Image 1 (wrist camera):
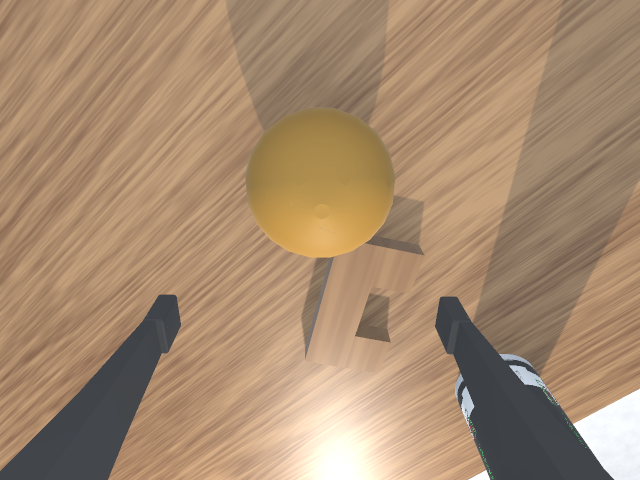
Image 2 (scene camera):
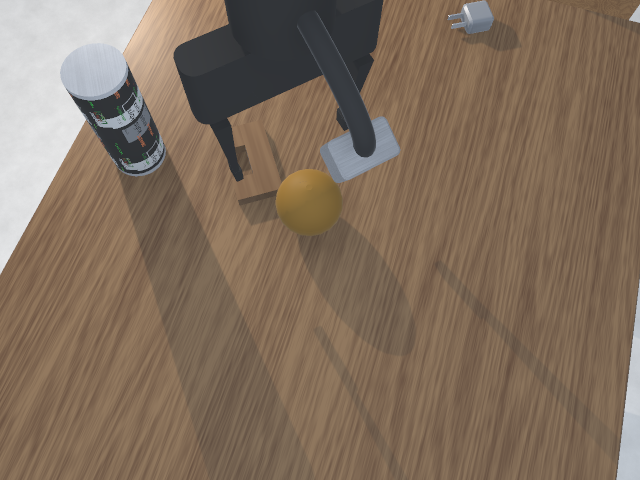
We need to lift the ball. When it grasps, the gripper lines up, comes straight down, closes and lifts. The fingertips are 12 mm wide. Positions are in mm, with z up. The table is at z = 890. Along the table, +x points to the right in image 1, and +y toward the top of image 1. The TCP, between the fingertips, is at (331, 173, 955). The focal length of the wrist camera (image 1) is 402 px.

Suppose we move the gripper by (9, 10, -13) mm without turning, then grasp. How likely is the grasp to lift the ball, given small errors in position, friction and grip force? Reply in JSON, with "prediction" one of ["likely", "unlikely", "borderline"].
{"prediction": "unlikely"}

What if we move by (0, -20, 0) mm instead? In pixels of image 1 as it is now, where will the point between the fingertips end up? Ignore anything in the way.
(309, 351)

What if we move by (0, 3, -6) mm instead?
(309, 295)
